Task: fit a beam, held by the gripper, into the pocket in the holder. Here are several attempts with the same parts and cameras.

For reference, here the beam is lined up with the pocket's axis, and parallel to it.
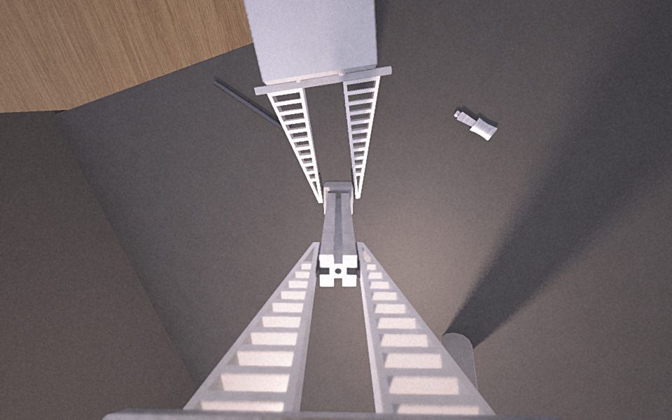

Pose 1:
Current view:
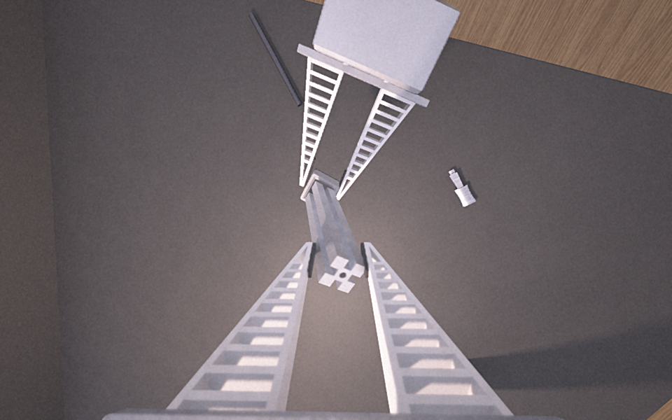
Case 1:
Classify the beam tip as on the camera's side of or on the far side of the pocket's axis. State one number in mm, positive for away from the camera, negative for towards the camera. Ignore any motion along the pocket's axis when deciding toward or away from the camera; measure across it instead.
0.0

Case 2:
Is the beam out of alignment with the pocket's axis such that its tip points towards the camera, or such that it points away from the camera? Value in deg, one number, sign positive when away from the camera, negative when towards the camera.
-4

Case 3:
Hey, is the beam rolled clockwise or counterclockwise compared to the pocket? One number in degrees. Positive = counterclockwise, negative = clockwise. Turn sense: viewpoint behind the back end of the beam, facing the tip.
-2
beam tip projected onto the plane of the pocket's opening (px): (319, 193)

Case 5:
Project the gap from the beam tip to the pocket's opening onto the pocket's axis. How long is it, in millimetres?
Hard to tell from this far: roughly 0 to 16 mm. A closer look would settle it.
